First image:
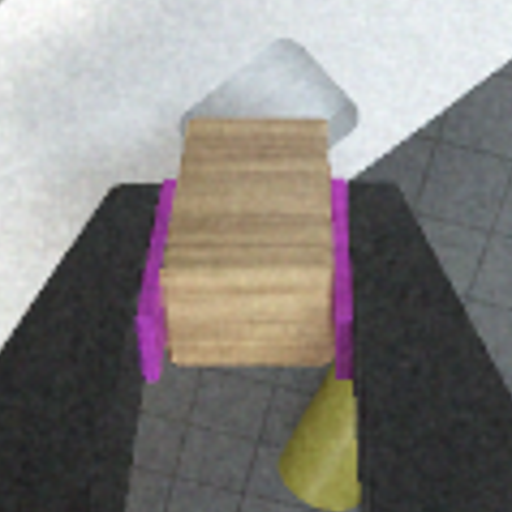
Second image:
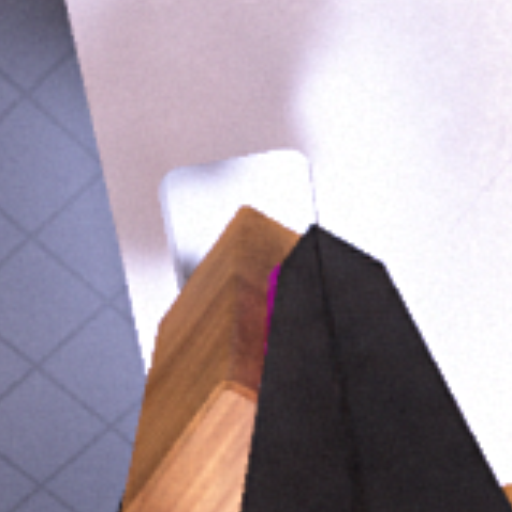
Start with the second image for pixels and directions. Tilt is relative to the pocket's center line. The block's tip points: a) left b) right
b

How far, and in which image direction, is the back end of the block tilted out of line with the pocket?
6° to the left

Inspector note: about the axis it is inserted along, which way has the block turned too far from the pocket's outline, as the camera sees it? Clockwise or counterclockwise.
clockwise
